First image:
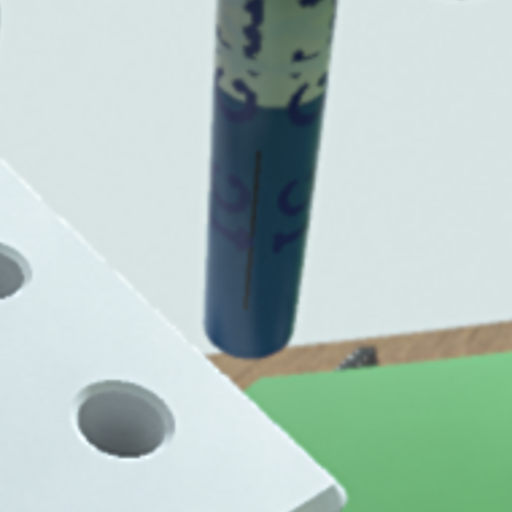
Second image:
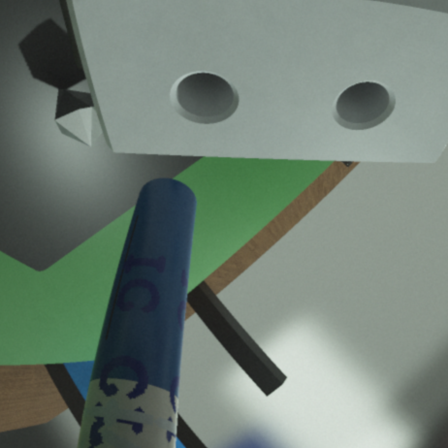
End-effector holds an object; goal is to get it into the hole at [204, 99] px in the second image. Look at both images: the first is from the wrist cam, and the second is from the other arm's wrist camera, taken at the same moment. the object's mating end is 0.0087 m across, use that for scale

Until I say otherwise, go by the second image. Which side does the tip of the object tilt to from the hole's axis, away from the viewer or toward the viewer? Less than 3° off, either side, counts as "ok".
Away

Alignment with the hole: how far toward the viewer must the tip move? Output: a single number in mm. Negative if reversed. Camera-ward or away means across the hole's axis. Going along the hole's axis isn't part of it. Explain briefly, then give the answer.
The second image: tip at (168, 198), hole at (204, 99)
The first image: tip at (248, 327), hole at (122, 418)
Let g be the gap along the axis, d the offset away from the second image's camera, and s the offset to the right in the second image
s ≈ -3.2 mm
In the second image it looks 15.3 mm out along the axis: 0.66 g + 0.75 d + 0.03 s = 15.3
In the first image it looks 9.0 mm across the axis (right is positive): 0.76 d - 0.65 s = 9.0
Solving: g = 13.0 mm, d = 9.1 mm
So: 9.1

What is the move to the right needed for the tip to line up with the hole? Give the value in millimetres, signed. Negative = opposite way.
3.2
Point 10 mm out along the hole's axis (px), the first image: (143, 347)
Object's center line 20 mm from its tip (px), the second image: (146, 312)
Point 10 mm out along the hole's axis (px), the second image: (197, 147)
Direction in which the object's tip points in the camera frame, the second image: [-0.03, -0.53, 0.85]
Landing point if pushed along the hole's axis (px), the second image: (178, 135)
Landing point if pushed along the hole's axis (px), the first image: (213, 419)

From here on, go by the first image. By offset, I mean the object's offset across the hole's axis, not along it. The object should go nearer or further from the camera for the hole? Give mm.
Nearer, 4.1 mm.

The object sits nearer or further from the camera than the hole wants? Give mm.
Further, 4.1 mm.

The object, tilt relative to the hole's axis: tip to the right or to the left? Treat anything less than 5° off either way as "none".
Right

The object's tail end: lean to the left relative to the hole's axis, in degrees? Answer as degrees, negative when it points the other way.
10
